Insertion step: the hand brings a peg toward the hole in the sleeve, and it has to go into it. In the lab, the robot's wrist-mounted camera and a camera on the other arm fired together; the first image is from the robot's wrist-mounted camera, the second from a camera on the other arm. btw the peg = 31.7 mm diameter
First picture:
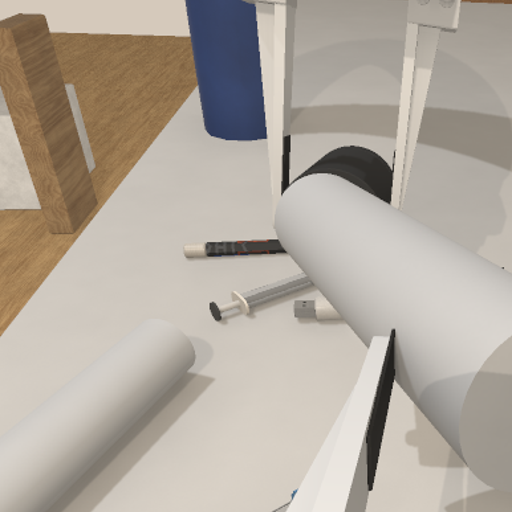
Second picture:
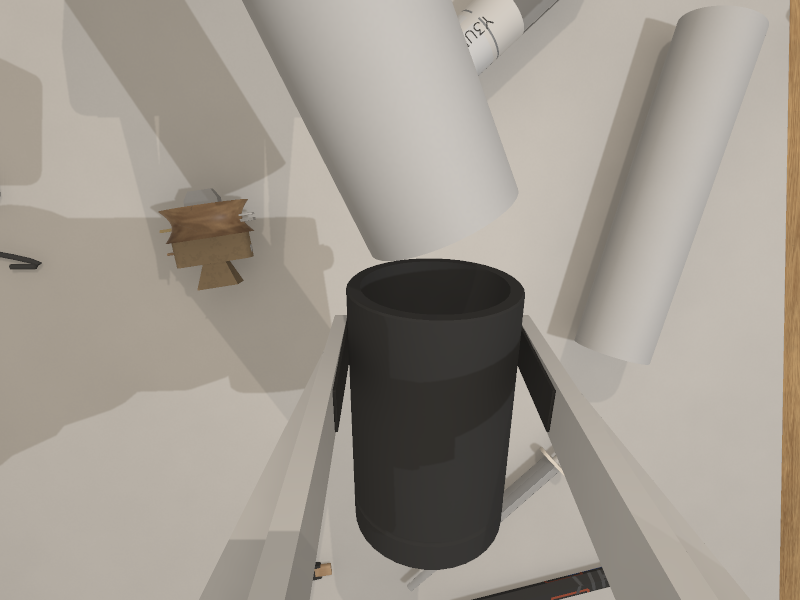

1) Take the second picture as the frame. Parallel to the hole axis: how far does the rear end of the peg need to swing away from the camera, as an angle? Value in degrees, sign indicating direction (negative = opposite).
+5
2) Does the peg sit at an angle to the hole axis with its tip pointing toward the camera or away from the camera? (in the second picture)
away
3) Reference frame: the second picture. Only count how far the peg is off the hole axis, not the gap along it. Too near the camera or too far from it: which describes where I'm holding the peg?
Too near the camera.
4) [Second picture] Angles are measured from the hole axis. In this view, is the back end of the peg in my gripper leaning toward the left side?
Yes
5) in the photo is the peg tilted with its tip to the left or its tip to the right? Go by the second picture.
right
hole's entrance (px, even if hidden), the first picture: (331, 223)
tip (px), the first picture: (322, 220)
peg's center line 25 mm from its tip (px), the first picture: (344, 238)
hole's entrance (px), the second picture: (434, 284)
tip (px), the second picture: (441, 219)
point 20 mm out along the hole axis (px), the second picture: (437, 193)
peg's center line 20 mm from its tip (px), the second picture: (400, 124)
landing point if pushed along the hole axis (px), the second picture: (438, 291)
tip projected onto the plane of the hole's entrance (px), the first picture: (330, 210)
